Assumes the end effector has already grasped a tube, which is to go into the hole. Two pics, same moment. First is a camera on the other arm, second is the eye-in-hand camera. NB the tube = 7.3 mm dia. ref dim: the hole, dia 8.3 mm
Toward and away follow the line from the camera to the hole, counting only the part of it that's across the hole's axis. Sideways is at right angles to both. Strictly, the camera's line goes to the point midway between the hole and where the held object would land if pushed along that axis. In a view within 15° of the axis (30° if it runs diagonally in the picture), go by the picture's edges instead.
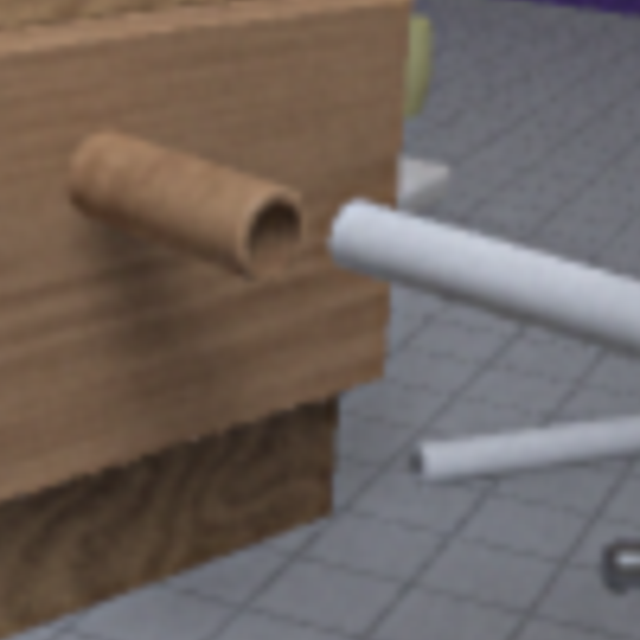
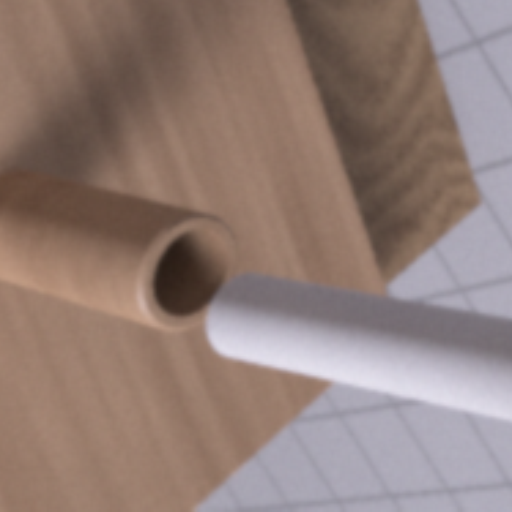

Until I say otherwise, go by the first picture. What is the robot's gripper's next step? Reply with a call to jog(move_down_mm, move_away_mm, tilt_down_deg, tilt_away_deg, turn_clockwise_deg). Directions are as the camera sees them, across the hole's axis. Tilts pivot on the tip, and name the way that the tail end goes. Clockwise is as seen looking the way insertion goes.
jog(2.9, 1.1, 2, -4, 0)
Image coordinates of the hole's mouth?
(274, 236)
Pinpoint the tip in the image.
(352, 235)
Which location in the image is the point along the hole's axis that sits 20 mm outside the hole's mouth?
(408, 284)
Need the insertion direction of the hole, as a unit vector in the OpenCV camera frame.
[-0.66, -0.29, 0.69]
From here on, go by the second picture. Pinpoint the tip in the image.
(242, 314)
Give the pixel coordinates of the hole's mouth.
(191, 272)
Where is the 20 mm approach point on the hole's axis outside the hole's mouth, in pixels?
(333, 311)
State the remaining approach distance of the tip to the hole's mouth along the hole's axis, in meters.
0.0115 m
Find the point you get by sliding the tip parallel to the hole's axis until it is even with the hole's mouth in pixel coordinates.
(163, 291)
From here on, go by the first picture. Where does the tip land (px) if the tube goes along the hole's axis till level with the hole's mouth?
(277, 209)
